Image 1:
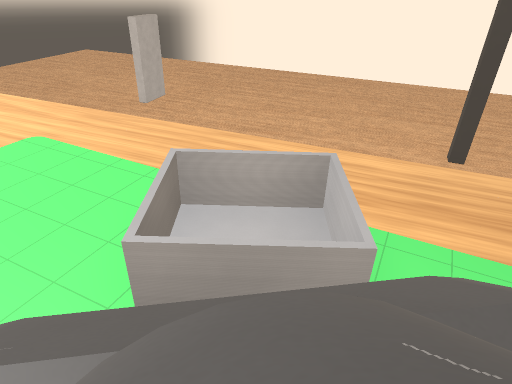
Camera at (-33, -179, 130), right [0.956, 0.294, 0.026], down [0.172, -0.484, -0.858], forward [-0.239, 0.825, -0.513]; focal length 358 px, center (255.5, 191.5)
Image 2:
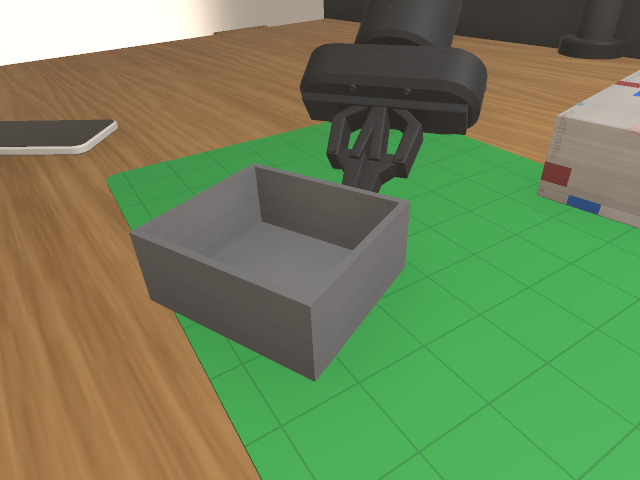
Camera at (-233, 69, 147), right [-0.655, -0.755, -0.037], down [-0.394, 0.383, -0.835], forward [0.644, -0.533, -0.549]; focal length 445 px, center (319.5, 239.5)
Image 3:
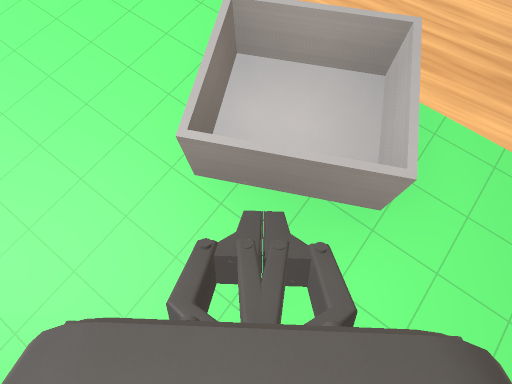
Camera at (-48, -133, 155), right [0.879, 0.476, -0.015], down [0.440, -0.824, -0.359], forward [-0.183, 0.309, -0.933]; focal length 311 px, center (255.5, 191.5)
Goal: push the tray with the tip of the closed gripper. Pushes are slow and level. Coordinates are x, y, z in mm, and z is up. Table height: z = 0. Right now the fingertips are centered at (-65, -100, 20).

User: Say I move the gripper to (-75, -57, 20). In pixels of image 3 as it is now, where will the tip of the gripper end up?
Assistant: (284, 139)

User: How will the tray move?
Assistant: It slides along with almost no turn.

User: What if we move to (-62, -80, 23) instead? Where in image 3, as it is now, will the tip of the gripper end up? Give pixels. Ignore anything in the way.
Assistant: (290, 187)
